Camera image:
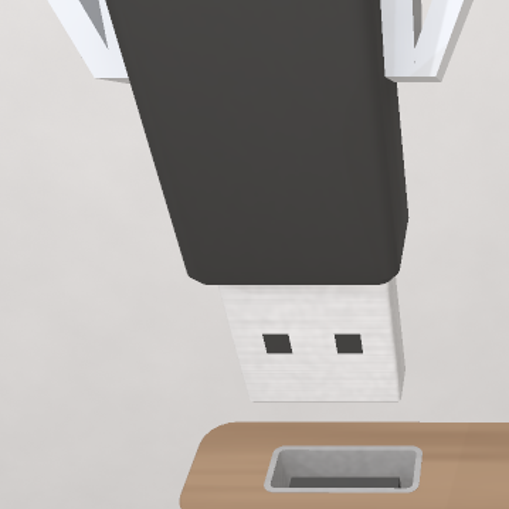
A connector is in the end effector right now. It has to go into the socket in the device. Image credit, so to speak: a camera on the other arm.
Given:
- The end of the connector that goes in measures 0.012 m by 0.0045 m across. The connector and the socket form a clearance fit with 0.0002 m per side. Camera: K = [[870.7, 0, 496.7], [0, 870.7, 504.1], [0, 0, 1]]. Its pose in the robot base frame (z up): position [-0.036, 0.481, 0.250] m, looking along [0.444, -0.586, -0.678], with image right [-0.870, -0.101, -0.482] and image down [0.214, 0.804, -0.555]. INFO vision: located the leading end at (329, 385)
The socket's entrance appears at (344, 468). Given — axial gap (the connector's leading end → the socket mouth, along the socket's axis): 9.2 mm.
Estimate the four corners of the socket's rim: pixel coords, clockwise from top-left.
(279, 450), (416, 450), (412, 488), (269, 488)
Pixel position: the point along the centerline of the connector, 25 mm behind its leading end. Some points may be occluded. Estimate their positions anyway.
(267, 53)
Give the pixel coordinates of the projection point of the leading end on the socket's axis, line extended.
(329, 385)
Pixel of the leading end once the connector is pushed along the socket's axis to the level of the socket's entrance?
(344, 468)
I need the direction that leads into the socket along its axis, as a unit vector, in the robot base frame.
[0.46, 0.14, -0.88]
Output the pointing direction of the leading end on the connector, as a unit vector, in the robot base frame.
[0.46, 0.14, -0.88]
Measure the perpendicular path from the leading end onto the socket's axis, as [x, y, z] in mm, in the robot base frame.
[0.0, 0.0, 0.0]
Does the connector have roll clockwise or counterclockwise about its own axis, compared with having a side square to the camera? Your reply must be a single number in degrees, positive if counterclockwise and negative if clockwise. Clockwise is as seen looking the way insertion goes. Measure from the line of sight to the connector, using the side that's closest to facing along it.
-15
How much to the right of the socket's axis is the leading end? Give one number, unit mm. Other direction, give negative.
0.0
